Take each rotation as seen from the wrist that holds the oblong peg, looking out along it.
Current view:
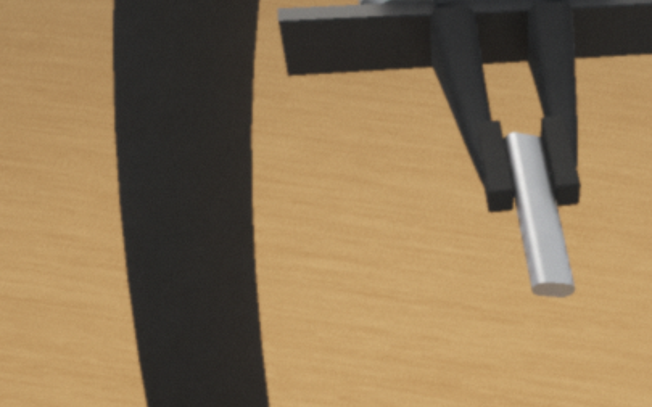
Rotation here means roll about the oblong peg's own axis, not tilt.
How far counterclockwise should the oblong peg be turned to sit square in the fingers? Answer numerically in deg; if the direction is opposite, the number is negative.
-18
